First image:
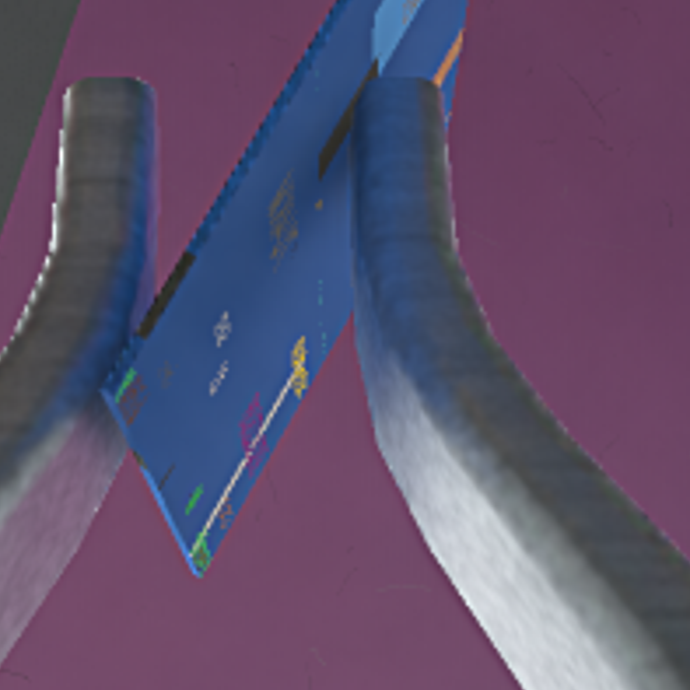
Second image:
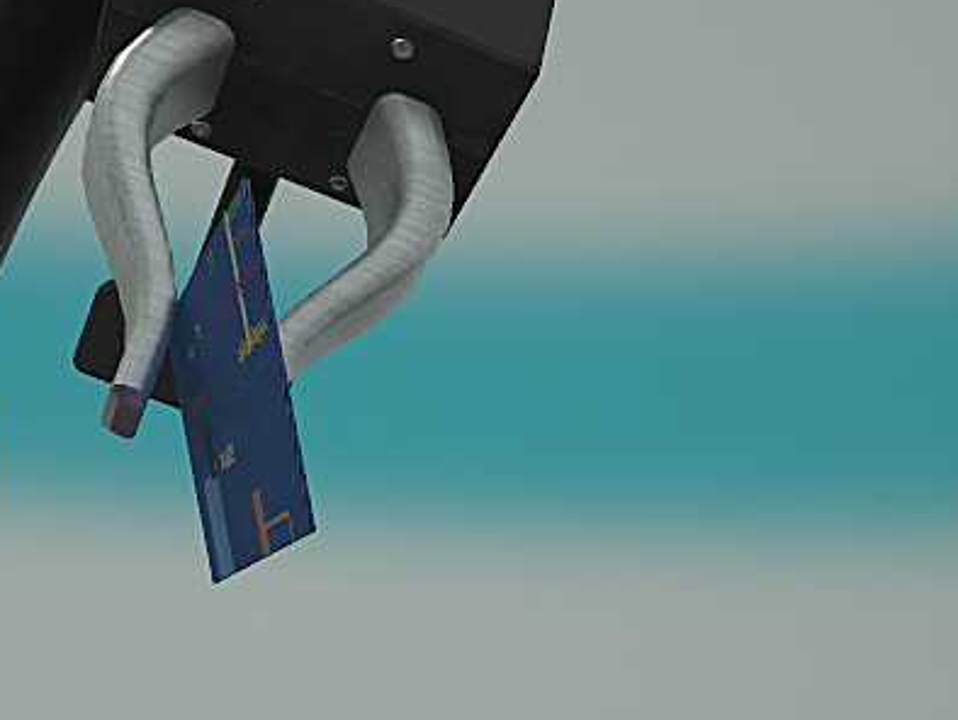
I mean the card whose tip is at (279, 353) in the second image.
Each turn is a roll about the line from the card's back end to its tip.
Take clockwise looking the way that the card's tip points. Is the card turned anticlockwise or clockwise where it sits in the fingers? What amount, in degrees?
Clockwise, 30°
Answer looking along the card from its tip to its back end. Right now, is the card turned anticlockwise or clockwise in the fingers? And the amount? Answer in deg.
Anticlockwise, 30°
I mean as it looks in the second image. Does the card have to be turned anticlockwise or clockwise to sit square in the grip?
Clockwise
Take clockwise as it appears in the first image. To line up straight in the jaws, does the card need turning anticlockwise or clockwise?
Anticlockwise
